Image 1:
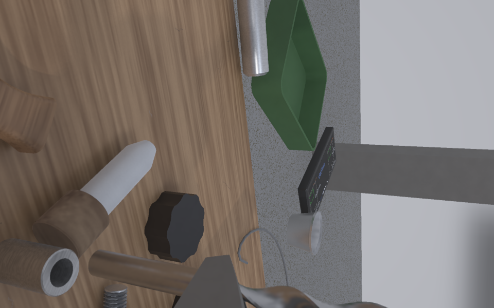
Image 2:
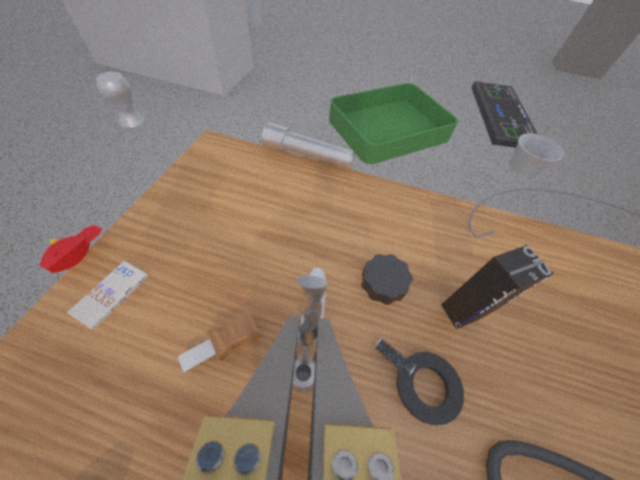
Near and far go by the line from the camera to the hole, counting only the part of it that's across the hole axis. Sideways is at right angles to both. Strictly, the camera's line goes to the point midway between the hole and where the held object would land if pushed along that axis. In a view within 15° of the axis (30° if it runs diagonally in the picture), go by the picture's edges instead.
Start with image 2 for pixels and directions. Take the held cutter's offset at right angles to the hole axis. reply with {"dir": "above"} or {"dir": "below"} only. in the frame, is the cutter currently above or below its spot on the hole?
{"dir": "above"}

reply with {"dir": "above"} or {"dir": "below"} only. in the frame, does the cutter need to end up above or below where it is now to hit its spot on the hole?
{"dir": "below"}
